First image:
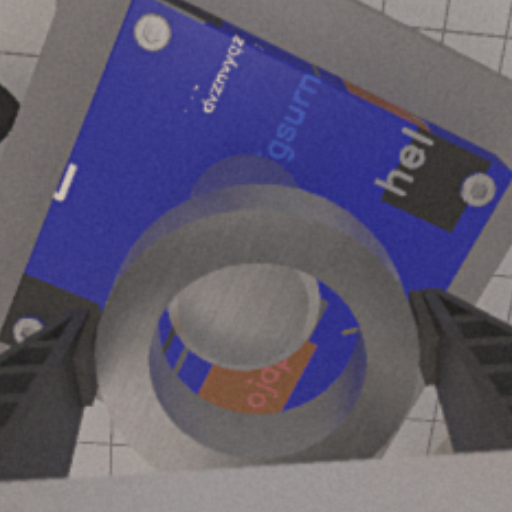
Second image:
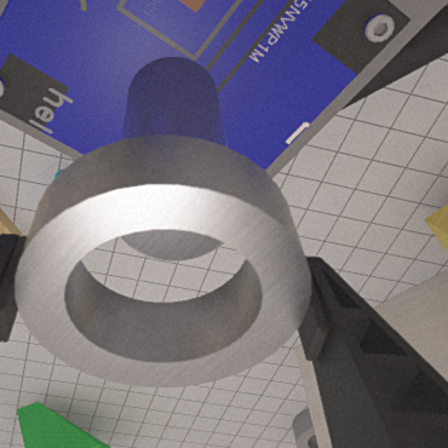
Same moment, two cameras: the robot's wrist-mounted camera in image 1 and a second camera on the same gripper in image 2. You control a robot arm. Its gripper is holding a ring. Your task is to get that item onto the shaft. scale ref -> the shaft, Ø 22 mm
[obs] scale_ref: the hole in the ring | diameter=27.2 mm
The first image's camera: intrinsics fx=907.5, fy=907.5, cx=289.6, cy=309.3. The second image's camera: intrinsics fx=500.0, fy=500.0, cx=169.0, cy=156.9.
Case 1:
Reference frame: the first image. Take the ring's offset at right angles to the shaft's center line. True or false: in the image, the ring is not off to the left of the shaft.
True
